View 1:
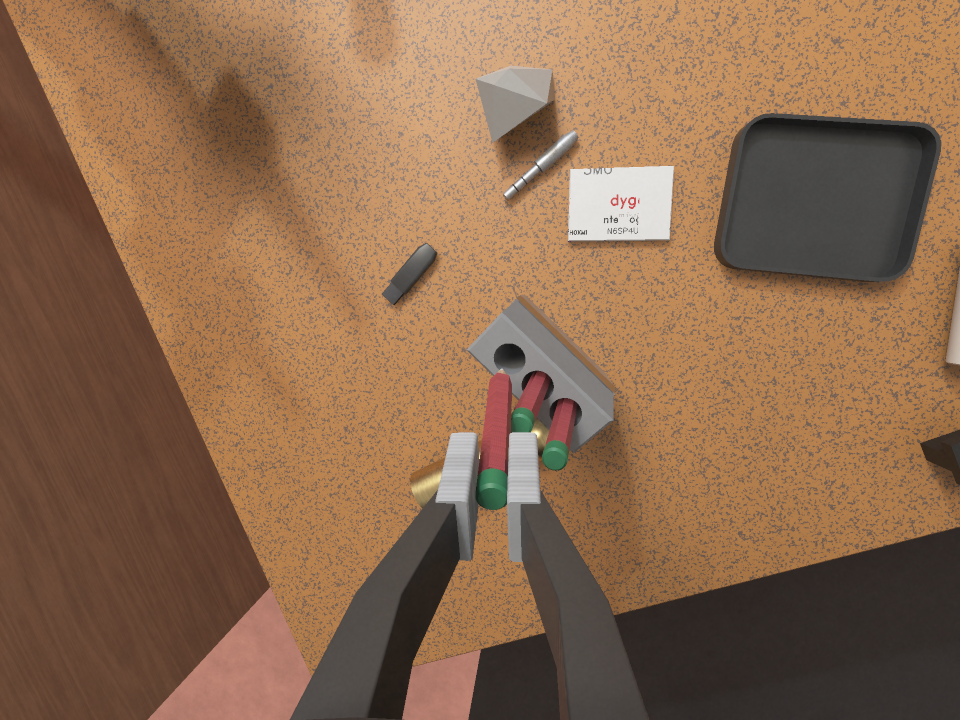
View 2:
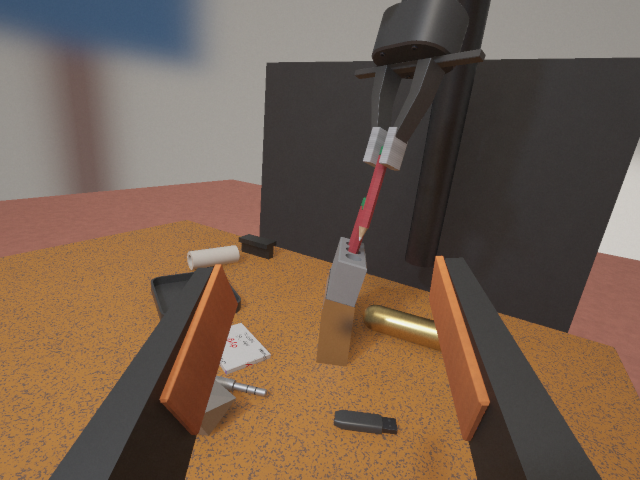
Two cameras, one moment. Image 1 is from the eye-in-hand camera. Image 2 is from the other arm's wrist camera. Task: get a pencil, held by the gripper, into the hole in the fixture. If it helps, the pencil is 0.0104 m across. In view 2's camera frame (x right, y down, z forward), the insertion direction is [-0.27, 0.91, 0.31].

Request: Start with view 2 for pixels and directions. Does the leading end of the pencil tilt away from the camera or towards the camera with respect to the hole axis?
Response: towards
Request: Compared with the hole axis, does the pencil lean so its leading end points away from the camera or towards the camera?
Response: towards
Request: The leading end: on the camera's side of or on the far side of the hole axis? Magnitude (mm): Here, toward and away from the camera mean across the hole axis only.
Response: 0 mm
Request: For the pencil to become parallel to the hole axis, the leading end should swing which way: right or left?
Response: left
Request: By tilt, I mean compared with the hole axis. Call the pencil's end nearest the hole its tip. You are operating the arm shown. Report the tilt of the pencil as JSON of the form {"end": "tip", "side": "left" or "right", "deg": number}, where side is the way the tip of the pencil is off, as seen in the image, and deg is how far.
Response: {"end": "tip", "side": "right", "deg": 2}
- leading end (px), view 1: [501, 369]
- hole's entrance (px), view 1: [509, 359]
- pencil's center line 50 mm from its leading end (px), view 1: [497, 426]
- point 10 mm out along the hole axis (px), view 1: [505, 364]
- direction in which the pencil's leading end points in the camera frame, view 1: [0.08, -0.42, 0.90]
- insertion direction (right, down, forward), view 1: [0.26, -0.27, 0.93]
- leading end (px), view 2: [359, 240]
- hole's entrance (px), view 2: [353, 257]
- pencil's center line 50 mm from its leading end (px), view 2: [374, 190]
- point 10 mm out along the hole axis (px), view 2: [356, 248]
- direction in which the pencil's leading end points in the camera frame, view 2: [-0.27, 0.96, 0.08]
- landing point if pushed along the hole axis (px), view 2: [353, 257]
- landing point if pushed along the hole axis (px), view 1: [509, 359]
